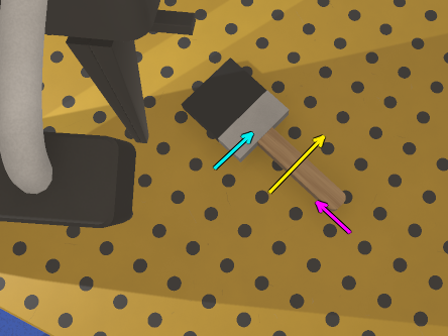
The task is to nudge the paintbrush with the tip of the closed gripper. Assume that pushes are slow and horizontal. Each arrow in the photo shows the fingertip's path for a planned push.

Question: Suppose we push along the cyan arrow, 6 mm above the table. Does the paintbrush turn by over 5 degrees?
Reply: No
